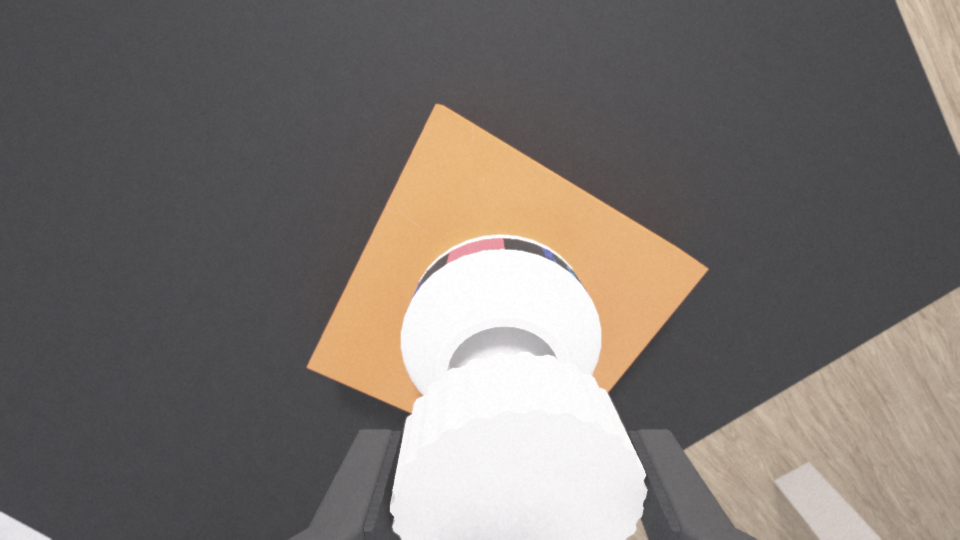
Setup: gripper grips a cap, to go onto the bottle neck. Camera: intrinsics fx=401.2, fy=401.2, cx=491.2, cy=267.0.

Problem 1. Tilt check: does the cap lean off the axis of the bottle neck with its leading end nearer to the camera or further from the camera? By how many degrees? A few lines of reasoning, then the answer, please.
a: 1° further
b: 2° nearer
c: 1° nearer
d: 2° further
If it were straight, the cap would be seen about 44° from end-on
It's seen about 46° from end-on
Its rear end leans 46 - 44 = 2° further from the camera, so its leading end points nearer to the camera
Final answer: b

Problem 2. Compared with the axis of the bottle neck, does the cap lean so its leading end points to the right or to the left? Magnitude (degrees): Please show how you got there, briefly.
Leading end at (511, 442)
10 mm back along its center line: (515, 474)
If it were straight, that would be at (514, 473)
The difference has a component of 1.5 px to the right
At about 4.09 px/mm, that's 1.5 / 4.09 = 0.4 mm
Its rear end leans asin(0.4 / 10) = 2° that way, so its leading end points to the left
Final answer: Left, 2°

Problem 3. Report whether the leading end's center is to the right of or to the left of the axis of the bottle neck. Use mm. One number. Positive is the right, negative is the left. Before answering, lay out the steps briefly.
Leading end at (511, 442), bottle neck at (503, 376)
Gap along the axis ≈ 37.5 mm
Pushed straight on, it lands at (505, 361)
Its miss has a component of 2.7 px to the right
Scale that way ≈ 2.79 px/mm
Offset = 2.7 / 2.79 = 1.0 mm
Final answer: 1.0

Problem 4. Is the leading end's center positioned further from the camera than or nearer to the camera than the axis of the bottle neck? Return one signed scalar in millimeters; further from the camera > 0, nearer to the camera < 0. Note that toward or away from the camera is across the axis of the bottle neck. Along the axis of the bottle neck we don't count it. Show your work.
Leading end at (511, 442), bottle neck at (503, 376)
Gap along the axis ≈ 37.5 mm
Pushed straight on, it lands at (505, 361)
Its miss has a component of 14.4 px nearer to the camera
Scale that way ≈ 2.36 px/mm
Offset = 14.4 / 2.36 = 6.1 mm
Final answer: -6.1
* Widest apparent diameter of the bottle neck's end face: 132 px
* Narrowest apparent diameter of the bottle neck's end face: 110 px
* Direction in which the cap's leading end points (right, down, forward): [-0.05, -0.38, 0.92]
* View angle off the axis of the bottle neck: 36°
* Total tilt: 3°
